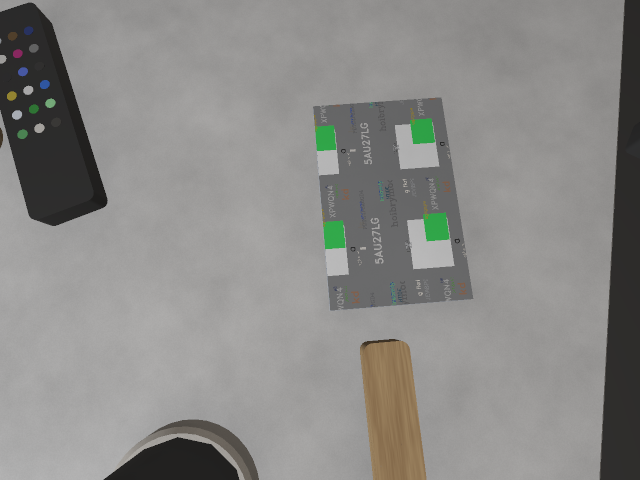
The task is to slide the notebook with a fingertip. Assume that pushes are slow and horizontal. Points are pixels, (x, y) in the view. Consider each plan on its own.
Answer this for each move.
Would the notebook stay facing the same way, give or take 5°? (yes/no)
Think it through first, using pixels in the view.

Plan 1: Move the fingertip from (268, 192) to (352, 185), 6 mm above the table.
Center of mass: (387, 200)
Looking along the push, its line passes 13 mm left of the center of mass.
Pushing on the left turns it clockwise.
Answer: no

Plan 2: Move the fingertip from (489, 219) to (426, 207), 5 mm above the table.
Center of mass: (387, 200)
Looking along the push, its line passes 1 mm right of the center of mass.
That leaves almost no lever to turn it.
Answer: yes

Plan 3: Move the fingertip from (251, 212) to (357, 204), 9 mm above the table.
Center of mass: (387, 200)
Looking along the push, its line passes 2 mm right of the center of mass.
That leaves almost no lever to turn it.
Answer: yes

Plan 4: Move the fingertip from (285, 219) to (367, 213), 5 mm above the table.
Center of mass: (387, 200)
Looking along the push, its line passes 8 mm right of the center of mass.
Pushing on the right turns it counterclockwise.
Answer: no

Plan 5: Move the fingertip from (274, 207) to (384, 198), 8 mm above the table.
Center of mass: (387, 200)
Looking along the push, its line passes 1 mm left of the center of mass.
That leaves almost no lever to turn it.
Answer: yes

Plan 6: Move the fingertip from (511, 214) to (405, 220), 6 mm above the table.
Center of mass: (387, 200)
Looking along the push, its line passes 16 mm left of the center of mass.
Pushing on the left turns it clockwise.
Answer: no

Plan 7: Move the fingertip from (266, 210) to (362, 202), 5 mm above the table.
Center of mass: (387, 200)
The line of the push goes through the center of mass.
That leaves almost no lever to turn it.
Answer: yes

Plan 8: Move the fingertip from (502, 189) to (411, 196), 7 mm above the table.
Center of mass: (387, 200)
Looking along the push, its line passes 1 mm right of the center of mass.
That leaves almost no lever to turn it.
Answer: yes
